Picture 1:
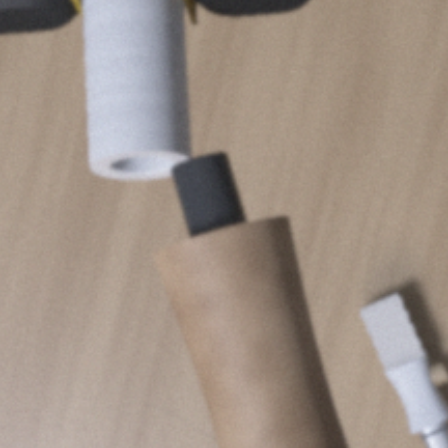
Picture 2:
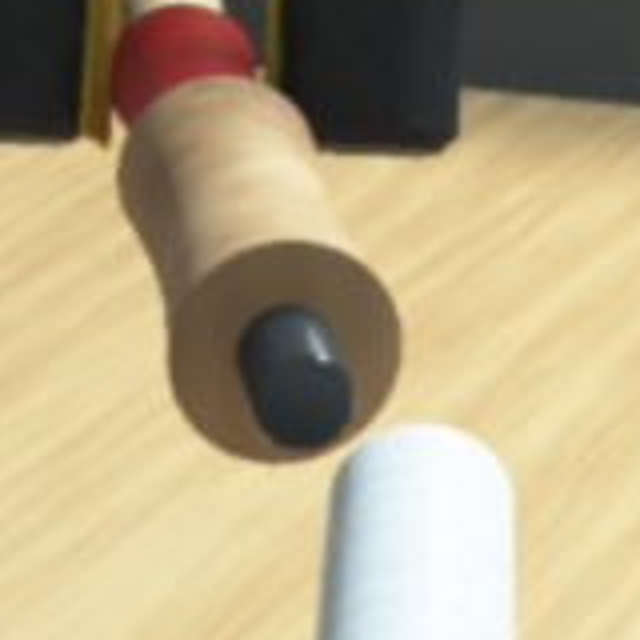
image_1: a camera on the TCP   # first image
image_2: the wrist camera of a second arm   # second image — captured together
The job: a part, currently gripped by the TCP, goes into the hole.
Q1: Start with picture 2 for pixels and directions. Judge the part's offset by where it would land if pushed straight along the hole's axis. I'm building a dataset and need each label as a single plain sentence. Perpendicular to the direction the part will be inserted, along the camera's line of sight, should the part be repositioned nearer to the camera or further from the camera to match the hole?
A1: It should be repositioned further from the camera.
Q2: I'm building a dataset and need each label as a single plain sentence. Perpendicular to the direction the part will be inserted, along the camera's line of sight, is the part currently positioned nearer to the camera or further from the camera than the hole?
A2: It is positioned nearer to the camera.
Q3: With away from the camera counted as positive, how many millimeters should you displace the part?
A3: 4.7 mm
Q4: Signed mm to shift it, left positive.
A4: -6.4 mm
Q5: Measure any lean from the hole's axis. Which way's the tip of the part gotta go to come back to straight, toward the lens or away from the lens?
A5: Away
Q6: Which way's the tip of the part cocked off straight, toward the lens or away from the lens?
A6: Toward
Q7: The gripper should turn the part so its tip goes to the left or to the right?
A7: So the tip goes to the left.
